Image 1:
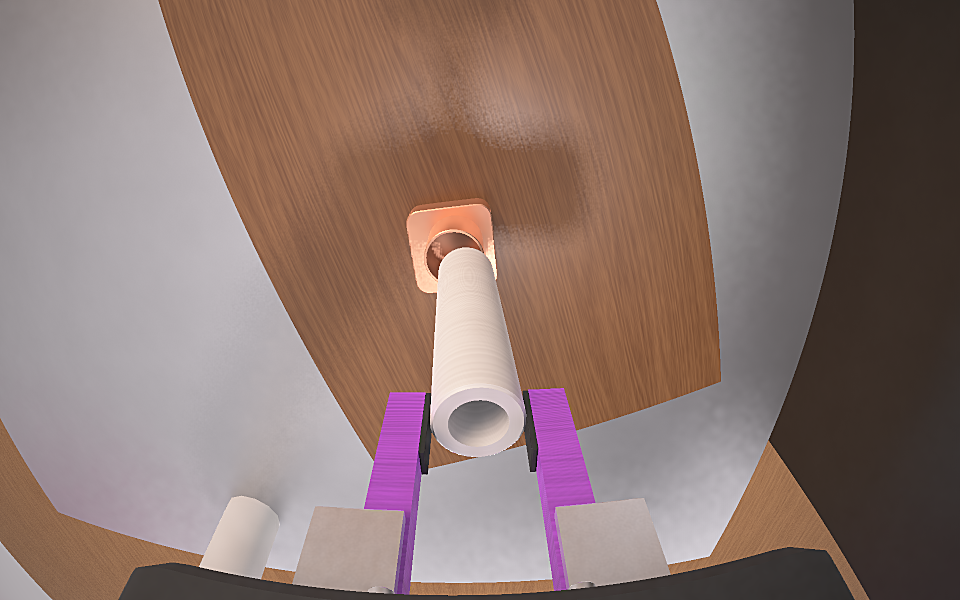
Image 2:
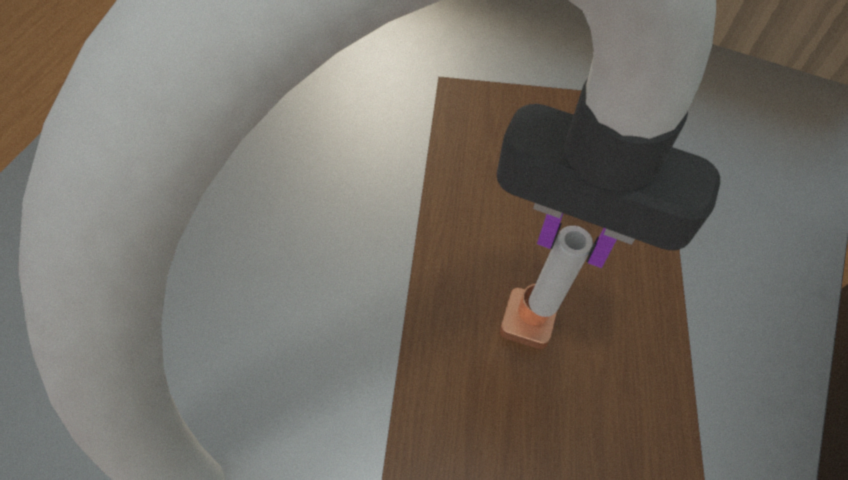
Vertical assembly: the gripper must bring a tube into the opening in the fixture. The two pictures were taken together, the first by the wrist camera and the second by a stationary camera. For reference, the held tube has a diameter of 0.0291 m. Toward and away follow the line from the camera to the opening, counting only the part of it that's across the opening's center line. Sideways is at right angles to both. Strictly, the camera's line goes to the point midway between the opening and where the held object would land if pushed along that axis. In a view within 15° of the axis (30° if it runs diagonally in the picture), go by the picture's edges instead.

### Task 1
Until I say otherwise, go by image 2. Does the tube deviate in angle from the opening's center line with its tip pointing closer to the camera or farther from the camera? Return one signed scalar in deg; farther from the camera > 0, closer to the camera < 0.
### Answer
0.0
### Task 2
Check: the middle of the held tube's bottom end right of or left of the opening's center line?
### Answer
right
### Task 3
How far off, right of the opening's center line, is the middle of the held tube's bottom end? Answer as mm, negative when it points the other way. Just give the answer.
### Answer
6.2
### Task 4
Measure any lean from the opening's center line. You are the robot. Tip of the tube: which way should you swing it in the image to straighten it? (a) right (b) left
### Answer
a
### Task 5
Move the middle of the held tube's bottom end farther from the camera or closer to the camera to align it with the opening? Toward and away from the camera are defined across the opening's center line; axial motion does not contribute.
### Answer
farther
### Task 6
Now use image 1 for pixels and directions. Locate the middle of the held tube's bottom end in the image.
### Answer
(465, 273)
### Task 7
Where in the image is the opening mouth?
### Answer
(454, 258)
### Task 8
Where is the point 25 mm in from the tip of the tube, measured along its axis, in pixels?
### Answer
(467, 292)
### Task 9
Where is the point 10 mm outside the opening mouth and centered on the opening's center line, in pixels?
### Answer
(453, 265)
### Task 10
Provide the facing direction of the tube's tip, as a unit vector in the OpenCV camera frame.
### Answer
[-0.04, -0.41, 0.91]
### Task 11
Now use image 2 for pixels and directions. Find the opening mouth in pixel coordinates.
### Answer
(538, 298)
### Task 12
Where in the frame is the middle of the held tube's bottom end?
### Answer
(543, 303)
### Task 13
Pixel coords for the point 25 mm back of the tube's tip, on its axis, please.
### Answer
(549, 292)
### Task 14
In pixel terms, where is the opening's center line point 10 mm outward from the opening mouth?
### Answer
(540, 293)
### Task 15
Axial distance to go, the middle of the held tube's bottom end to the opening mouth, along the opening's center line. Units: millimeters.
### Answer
5.8 mm
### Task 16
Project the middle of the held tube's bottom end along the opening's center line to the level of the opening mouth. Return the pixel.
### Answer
(542, 305)
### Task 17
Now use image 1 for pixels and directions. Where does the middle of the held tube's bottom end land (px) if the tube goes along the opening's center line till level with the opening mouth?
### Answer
(465, 269)
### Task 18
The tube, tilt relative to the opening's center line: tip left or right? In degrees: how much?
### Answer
2.1° left
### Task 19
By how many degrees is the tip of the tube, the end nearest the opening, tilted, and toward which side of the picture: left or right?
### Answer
2.1° to the left
